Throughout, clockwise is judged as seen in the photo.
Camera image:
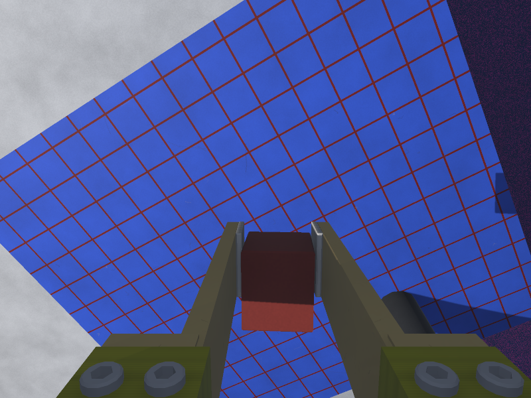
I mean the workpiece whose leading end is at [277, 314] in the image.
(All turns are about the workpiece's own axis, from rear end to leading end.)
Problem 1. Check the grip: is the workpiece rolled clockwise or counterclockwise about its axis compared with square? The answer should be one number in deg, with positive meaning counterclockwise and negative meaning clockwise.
-3

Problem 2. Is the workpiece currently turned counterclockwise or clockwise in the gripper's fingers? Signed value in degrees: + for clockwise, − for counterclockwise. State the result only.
3
